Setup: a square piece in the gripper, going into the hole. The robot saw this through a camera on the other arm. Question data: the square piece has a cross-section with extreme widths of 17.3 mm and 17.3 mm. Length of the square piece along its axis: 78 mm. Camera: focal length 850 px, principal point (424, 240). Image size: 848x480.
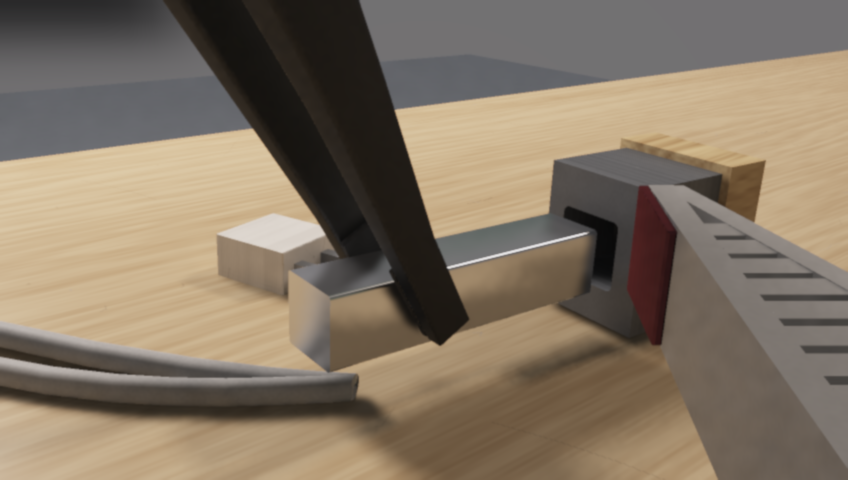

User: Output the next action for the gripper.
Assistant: It's lined up and straight, so guide it straight in.
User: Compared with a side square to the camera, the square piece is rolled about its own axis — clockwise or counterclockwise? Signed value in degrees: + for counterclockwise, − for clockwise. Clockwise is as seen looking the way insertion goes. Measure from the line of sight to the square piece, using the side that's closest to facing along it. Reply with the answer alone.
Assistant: -29
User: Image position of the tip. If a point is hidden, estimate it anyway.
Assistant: (568, 252)
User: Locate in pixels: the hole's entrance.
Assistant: (587, 248)
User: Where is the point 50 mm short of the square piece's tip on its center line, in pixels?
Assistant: (415, 292)
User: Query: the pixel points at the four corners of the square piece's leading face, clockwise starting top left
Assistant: (548, 212), (597, 230), (590, 294), (542, 272)
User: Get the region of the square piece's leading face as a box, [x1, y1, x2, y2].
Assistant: [542, 212, 597, 294]
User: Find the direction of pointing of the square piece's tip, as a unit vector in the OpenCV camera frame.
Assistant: [0.80, -0.18, 0.58]
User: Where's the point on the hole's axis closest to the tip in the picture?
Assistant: (569, 252)
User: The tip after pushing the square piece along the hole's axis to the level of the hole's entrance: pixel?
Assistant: (586, 247)
